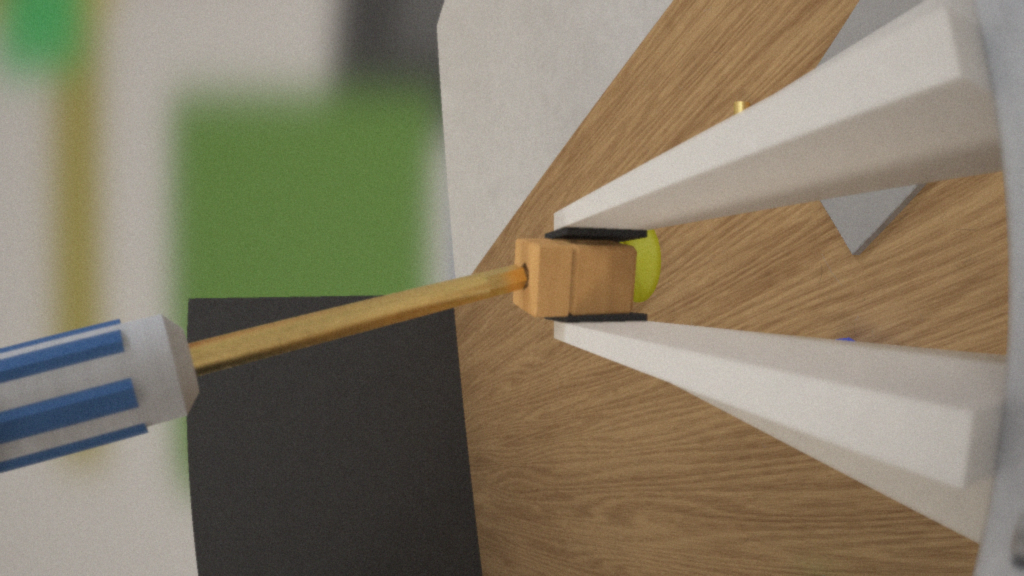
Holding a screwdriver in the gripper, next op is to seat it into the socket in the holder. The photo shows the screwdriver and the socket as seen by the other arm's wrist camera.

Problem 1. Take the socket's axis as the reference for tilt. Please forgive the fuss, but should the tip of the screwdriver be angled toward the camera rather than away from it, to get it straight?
Yes
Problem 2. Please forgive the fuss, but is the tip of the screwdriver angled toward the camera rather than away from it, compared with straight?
No
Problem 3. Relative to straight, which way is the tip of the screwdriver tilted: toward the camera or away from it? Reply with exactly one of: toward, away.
away
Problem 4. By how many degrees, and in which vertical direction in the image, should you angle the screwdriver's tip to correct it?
11° down
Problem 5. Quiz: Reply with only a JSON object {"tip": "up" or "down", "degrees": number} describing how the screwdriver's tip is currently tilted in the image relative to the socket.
{"tip": "up", "degrees": 11}
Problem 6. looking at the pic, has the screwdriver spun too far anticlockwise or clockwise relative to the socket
anticlockwise
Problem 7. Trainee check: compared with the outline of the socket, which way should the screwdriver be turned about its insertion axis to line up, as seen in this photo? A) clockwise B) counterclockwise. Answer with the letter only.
A
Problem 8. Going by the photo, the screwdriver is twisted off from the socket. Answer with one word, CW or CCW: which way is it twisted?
CCW
